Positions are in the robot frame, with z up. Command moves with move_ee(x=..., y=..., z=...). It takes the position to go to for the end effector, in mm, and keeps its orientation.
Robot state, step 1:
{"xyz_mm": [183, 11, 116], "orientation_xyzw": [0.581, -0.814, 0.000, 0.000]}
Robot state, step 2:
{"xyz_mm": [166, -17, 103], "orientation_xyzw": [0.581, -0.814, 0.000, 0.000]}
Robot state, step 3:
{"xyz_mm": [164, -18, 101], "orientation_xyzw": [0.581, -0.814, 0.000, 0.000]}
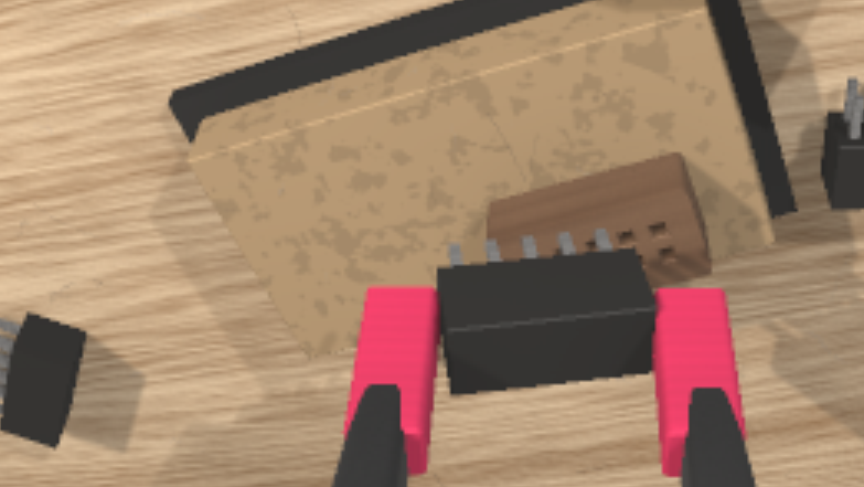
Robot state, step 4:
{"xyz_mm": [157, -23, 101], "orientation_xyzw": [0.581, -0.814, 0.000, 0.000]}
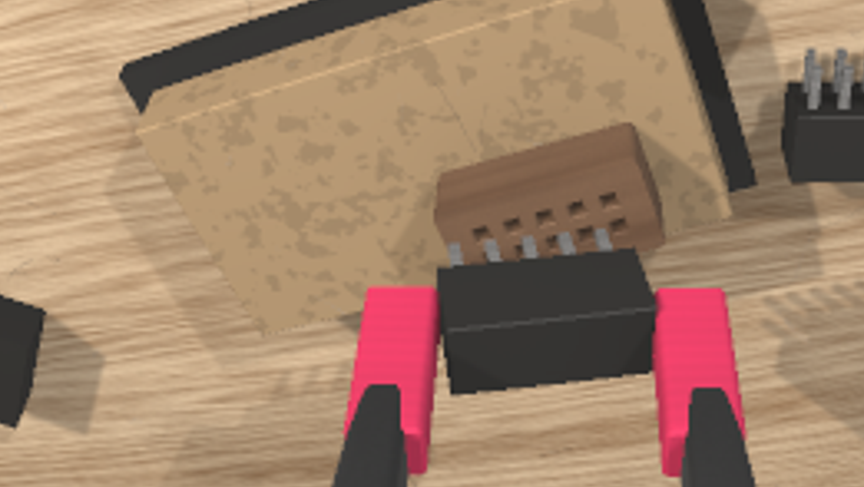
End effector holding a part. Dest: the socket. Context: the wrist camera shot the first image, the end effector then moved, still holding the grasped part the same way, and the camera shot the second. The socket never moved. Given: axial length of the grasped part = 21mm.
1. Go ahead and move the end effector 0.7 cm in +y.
move_ee(x=157, y=-16, z=101)

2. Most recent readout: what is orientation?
[0.581, -0.814, 0.000, 0.000]

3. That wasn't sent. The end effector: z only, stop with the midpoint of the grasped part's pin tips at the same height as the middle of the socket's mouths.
move_ee(x=157, y=-23, z=85)
